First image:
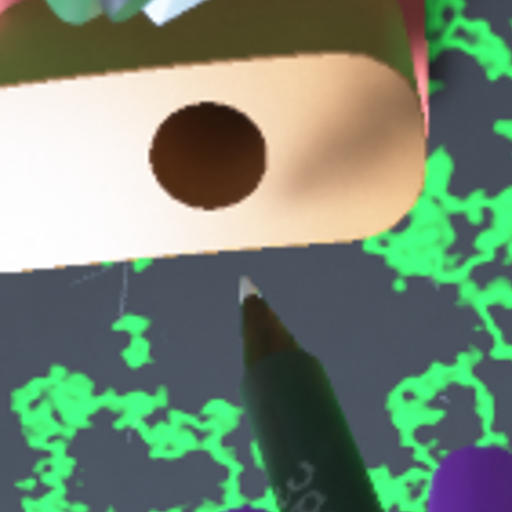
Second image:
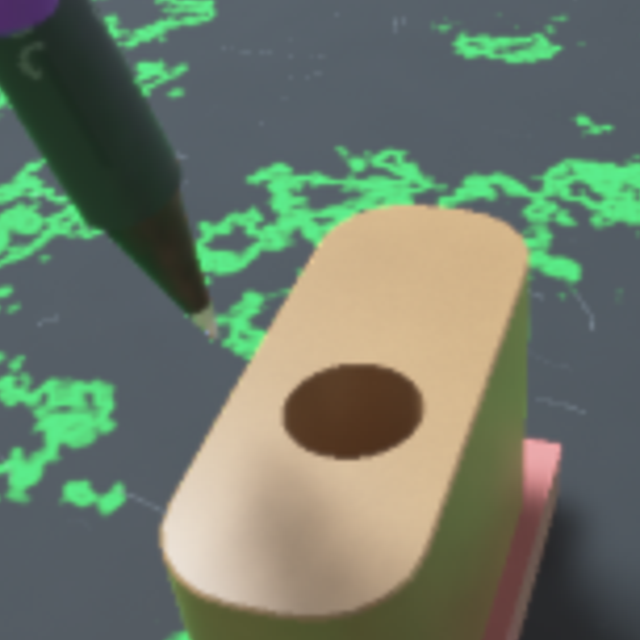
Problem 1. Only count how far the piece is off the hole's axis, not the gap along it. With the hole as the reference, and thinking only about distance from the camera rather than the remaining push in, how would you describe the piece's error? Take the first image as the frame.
Further from the camera than the target
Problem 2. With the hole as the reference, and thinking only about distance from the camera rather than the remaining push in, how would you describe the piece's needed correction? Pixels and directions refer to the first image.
Closer to the camera
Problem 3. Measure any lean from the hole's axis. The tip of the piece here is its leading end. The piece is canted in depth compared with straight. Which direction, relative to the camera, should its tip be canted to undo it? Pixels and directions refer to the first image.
Away from the camera
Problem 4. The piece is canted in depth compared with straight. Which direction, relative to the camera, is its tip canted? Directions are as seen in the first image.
Toward the camera
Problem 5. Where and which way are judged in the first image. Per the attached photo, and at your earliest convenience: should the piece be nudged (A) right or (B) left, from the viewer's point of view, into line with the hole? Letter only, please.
B
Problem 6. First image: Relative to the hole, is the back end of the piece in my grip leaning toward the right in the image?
Yes
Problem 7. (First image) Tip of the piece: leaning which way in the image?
Left
